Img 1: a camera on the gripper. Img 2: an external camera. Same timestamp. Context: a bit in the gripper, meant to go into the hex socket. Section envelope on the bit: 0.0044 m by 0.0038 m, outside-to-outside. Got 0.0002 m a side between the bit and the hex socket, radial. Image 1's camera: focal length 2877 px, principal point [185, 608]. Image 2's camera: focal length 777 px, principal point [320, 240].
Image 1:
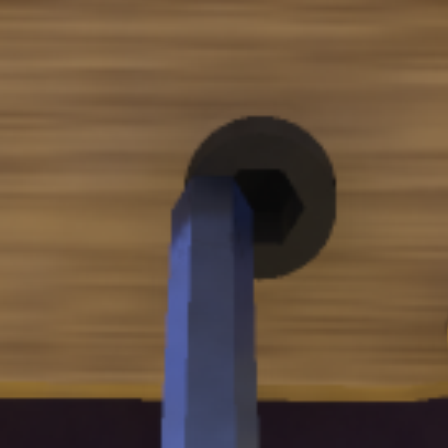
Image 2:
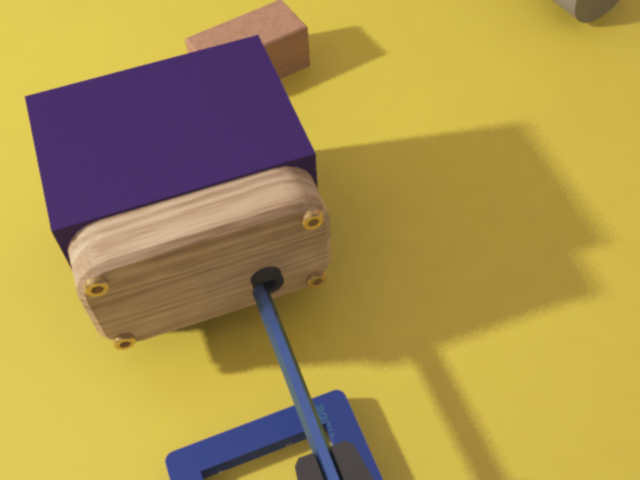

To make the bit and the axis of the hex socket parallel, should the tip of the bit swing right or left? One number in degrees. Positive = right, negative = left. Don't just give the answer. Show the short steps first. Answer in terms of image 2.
Tip at [259, 288]
50 mm back along its center line: [325, 461]
If it were straight, that would be at [324, 462]
The difference has a component of 1.8 px right
At about 4.39 px/mm, that's 1.8 / 4.39 = 0.4 mm
Its back end leans asin(0.4 / 50) = 0° that way
=> 0
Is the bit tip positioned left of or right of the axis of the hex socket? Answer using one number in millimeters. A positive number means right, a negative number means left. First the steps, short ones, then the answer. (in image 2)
Tip at [259, 288], hex socket at [269, 285]
Gap along the axis ≈ 0.2 mm
Pushed straight in, it lands at [259, 288]
Its miss has a component of 10.2 px left
Scale that way ≈ 3.79 px/mm
Offset = 10.2 / 3.79 = 2.7 mm
=> -2.7
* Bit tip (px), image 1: [211, 208]
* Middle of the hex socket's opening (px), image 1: [260, 207]
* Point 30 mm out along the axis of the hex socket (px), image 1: [263, 423]
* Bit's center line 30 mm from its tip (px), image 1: [210, 418]
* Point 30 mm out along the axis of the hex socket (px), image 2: [306, 382]
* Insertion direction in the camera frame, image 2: [-0.34, -0.76, 0.56]
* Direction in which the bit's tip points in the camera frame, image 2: [-0.35, -0.75, 0.56]
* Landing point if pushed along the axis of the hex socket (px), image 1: [211, 207]
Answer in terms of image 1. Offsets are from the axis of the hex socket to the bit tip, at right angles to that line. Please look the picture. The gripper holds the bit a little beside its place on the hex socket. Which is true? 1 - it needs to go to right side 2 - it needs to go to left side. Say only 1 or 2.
1
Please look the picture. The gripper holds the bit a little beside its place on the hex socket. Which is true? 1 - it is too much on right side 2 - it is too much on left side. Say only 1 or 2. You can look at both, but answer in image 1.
2
